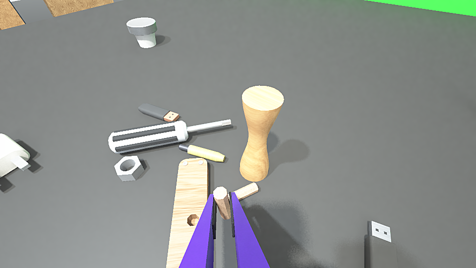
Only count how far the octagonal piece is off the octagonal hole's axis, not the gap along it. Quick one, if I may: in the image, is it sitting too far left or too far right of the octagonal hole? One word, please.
right

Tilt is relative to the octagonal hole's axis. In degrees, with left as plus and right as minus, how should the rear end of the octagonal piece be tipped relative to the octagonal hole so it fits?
-5°

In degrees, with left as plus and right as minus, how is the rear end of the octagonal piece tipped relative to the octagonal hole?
+5°

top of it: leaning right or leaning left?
left
